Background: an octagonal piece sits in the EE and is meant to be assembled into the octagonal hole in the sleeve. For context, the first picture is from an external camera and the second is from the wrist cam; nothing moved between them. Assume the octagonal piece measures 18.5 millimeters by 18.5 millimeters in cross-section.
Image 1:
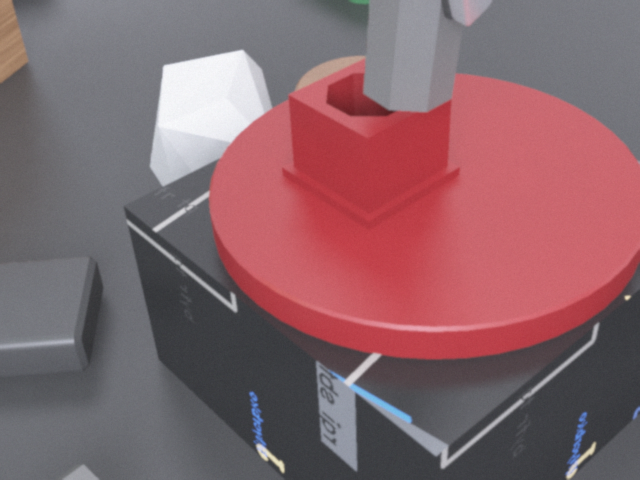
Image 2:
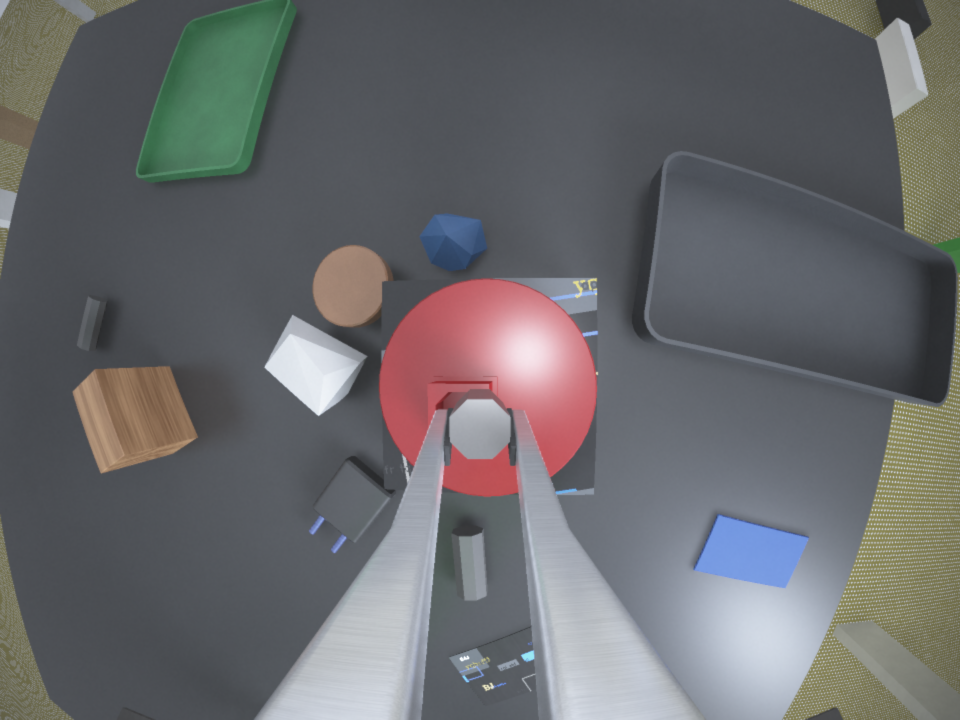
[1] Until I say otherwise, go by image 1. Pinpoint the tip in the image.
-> [407, 85]
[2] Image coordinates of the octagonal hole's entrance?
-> [369, 93]
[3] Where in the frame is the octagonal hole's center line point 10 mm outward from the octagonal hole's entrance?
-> [369, 52]
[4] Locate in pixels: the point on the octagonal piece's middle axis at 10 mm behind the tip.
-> [412, 44]
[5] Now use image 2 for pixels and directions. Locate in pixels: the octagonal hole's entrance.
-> [458, 414]
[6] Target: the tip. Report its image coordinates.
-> [480, 411]
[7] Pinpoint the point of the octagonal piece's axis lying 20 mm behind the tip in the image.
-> [480, 418]
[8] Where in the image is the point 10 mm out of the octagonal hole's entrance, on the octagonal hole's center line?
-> [454, 418]
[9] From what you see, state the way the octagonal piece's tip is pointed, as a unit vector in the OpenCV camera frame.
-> [0.00, -0.01, 1.00]
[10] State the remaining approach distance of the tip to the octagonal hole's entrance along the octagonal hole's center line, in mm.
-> 5.0 mm
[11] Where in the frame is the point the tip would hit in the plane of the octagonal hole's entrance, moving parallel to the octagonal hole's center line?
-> [481, 410]
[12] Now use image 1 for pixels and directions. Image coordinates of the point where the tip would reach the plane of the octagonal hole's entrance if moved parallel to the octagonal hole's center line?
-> [406, 106]
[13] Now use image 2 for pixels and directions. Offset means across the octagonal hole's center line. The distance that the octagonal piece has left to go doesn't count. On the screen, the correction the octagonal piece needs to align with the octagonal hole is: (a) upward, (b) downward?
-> (b) downward
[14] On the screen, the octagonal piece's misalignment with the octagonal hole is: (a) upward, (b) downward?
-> (a) upward
